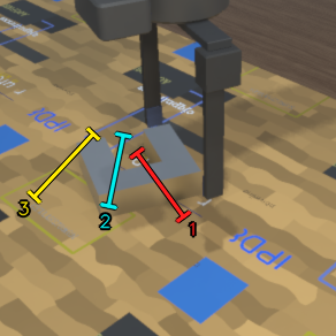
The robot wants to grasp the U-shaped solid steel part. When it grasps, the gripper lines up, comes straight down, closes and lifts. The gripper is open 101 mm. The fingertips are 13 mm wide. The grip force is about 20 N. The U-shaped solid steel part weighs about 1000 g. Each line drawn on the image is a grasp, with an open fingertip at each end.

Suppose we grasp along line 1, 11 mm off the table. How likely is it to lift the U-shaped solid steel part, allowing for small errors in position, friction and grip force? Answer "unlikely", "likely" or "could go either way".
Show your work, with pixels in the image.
Open fingertips: [136, 153] and [183, 216]
Way in: clear.
The fingers overlap it by 14 mm from their tips.
Width at the pads: 26 mm
Once gripped, the pads press on it head-on.
Weight: about 1000 g
Center of mass: [139, 171], 25 mm horizontally from the middle of where it's gripped
The pads can hold that.
Answer: likely
